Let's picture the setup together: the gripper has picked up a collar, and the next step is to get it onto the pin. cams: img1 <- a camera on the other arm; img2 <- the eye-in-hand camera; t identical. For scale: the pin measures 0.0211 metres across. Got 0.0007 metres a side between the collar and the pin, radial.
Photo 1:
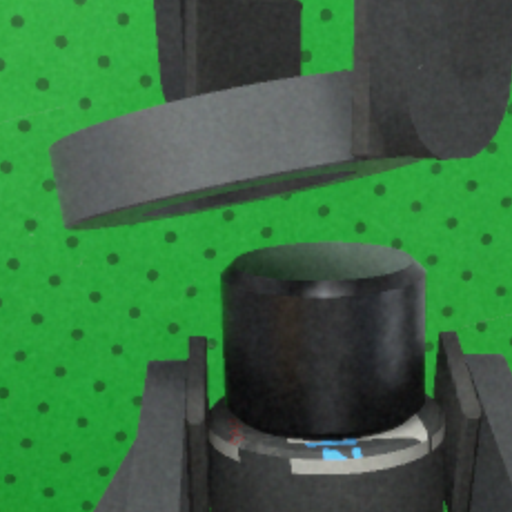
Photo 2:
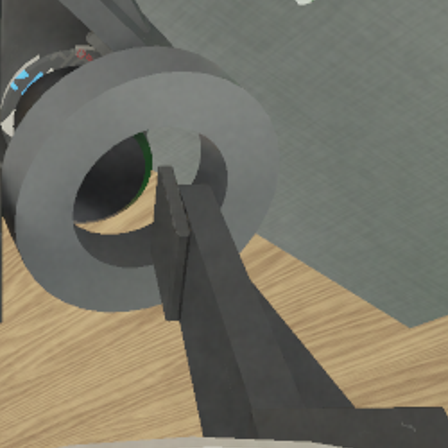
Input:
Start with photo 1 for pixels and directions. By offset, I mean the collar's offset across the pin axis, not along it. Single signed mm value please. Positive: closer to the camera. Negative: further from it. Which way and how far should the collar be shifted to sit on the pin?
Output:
0.8
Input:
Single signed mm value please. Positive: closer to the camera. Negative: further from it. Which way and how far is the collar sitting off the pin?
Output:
-0.8
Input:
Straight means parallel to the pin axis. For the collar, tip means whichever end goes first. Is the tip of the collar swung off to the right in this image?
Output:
Yes.
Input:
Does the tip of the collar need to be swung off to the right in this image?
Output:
No.
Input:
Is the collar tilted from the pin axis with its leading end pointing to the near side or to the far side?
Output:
Near side
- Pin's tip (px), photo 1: (322, 259)
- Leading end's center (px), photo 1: (249, 194)
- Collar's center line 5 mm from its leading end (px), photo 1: (239, 146)
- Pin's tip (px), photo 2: (83, 171)
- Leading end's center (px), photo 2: (128, 168)
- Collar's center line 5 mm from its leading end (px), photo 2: (142, 187)
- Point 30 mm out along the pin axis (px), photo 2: (103, 303)
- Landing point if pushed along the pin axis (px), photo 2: (122, 144)
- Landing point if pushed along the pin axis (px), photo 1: (251, 259)
